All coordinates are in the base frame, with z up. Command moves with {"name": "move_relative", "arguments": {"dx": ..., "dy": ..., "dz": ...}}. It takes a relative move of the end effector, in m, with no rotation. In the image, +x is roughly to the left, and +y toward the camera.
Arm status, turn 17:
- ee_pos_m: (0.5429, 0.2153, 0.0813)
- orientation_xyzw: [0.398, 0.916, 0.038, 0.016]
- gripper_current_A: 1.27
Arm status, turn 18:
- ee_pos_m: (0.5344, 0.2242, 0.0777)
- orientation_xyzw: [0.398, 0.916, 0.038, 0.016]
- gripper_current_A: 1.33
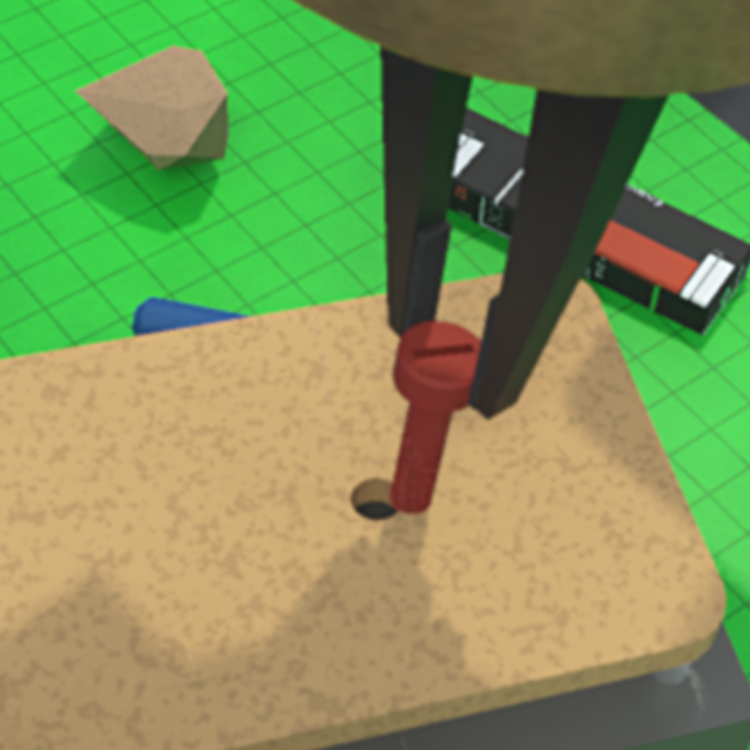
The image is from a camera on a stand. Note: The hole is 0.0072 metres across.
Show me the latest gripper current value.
1.33 A
